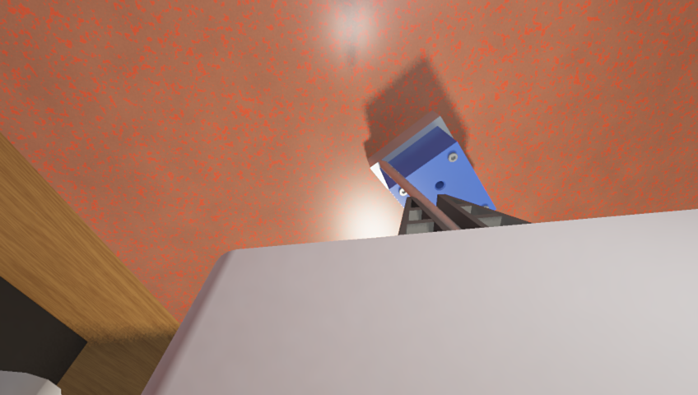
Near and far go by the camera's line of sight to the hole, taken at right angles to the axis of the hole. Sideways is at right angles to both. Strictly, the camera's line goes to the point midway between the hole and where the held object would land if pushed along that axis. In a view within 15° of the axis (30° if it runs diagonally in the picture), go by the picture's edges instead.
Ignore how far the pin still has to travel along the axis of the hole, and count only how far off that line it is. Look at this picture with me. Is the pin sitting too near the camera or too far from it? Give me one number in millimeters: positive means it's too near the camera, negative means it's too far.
+32.8 mm
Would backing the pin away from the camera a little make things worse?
No
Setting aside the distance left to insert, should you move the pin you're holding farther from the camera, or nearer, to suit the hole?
Farther
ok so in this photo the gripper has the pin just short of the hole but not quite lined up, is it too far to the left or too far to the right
too far to the left
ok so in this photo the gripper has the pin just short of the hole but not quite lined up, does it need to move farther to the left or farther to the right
farther to the right
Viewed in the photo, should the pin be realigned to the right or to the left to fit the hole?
Right
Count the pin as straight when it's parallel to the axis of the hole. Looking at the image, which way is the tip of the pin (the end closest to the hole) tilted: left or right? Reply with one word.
left
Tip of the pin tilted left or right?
Left
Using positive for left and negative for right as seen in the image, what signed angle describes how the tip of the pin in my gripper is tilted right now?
10°
